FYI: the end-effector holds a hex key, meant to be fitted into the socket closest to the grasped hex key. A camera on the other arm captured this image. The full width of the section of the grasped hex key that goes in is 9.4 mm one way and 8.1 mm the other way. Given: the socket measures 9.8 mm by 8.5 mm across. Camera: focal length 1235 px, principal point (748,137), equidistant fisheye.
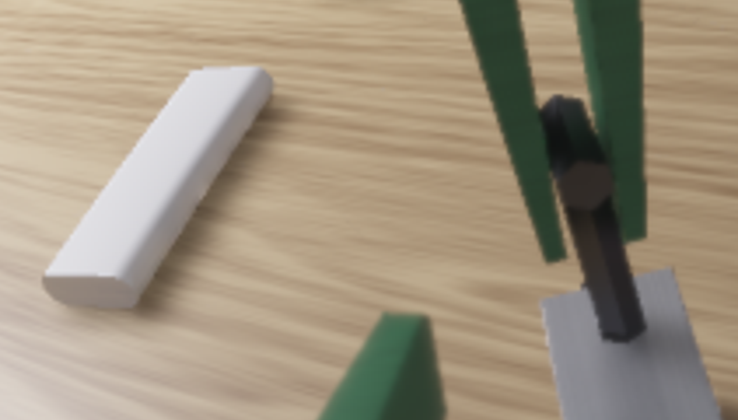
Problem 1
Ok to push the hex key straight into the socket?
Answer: No. Turn the hex key 4 deg clockwise, as seen from its top. Then guide it straight in.

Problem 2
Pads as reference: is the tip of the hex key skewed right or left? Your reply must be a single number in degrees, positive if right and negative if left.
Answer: 4

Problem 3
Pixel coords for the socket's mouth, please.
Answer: (622,325)

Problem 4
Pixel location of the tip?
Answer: (620,318)

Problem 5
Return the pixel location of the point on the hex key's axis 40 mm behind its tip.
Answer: (569,142)

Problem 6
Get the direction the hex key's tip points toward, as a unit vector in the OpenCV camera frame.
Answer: [0.14, 0.79, 0.60]

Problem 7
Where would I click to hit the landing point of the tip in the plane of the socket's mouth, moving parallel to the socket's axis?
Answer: (622,325)

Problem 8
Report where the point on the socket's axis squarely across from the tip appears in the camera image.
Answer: (620,318)

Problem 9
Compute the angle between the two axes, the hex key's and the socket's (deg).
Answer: 2 deg
